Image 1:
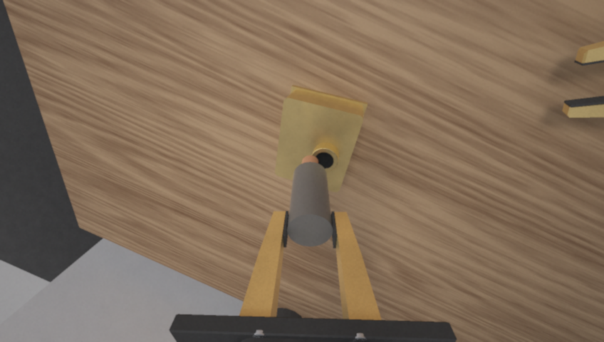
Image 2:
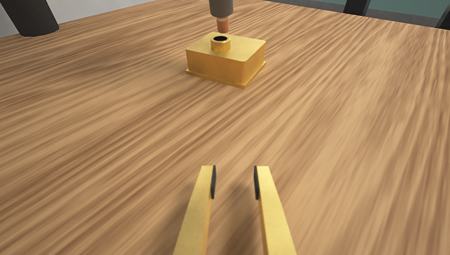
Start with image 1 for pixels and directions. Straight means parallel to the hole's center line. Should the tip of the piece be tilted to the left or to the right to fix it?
The tip should be tilted to the right.
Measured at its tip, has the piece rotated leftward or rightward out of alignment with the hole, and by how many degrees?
Leftward, 11°
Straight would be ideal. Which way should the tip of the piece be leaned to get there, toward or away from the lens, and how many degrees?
Toward the lens, 3°
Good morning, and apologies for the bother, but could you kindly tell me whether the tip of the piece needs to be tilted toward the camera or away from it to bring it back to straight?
Toward
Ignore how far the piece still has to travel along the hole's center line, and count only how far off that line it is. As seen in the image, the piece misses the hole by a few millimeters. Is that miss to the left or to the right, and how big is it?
To the left, 11 mm
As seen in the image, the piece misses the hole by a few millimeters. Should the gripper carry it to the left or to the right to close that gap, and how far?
To the right, 11 mm
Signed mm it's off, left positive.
11 mm
